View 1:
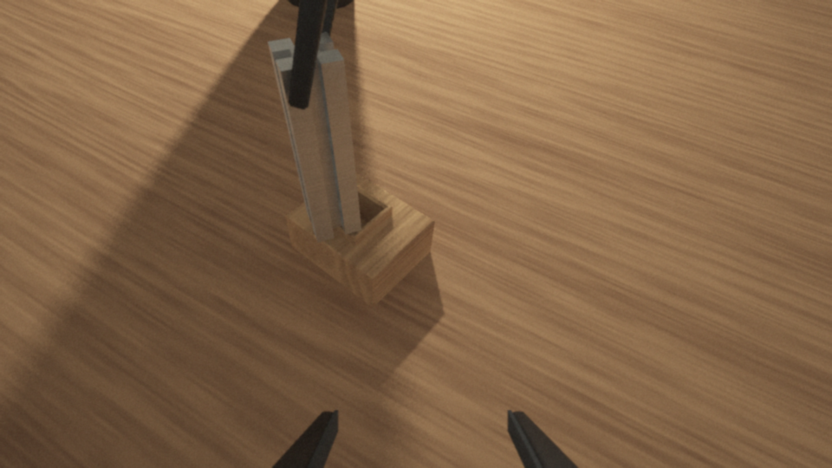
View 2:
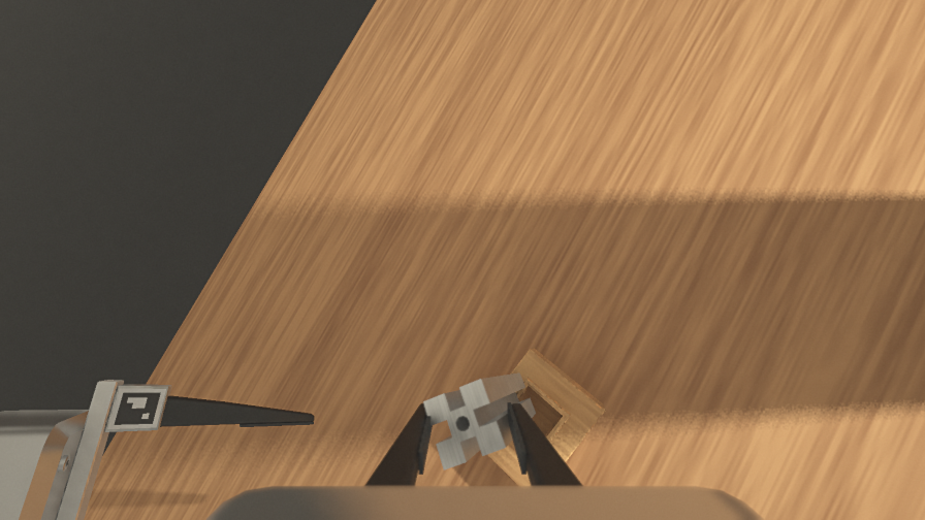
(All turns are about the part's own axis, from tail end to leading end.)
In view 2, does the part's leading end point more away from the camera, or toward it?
away
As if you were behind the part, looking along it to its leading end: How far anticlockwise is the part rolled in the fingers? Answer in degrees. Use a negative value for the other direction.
21
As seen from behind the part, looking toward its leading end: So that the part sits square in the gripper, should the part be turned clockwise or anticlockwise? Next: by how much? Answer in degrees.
clockwise, 21°
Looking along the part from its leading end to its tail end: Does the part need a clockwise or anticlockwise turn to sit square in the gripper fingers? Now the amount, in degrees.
anticlockwise, 21°
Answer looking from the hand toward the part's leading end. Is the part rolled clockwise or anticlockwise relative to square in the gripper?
anticlockwise
